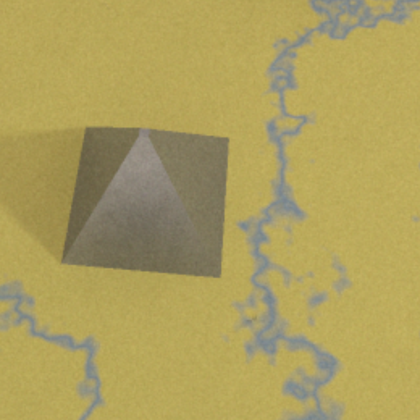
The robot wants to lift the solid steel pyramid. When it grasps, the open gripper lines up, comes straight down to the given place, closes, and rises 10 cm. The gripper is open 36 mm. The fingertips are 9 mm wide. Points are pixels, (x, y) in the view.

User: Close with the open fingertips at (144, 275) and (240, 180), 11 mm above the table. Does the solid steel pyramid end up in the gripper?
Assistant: No
